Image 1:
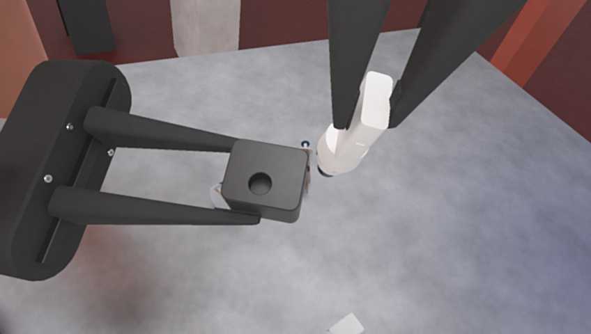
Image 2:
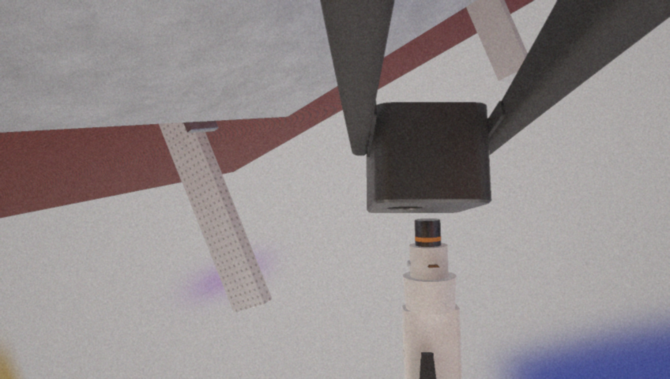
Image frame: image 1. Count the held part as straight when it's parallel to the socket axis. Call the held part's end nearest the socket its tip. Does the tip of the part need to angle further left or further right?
Further right

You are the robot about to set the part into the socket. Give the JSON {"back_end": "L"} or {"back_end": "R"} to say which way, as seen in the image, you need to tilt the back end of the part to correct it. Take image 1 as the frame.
{"back_end": "L"}

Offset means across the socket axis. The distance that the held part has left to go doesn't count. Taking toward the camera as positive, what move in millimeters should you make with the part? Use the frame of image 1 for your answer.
7.7 mm

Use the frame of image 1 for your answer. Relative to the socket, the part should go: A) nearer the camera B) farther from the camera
A

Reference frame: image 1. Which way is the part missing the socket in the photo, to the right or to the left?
It's missing it to the right.
